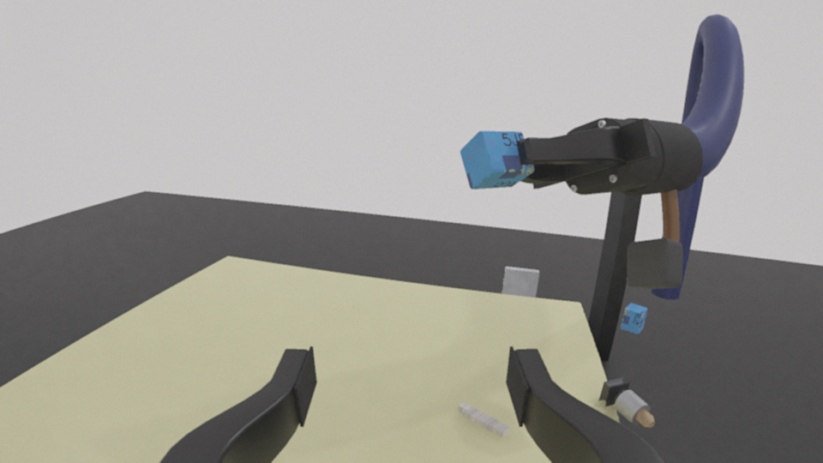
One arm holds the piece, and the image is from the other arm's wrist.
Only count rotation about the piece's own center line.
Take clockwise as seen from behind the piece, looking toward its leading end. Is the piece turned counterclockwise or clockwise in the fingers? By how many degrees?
12 degrees clockwise
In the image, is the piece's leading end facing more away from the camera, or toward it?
toward
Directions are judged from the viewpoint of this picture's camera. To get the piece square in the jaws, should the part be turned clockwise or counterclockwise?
clockwise
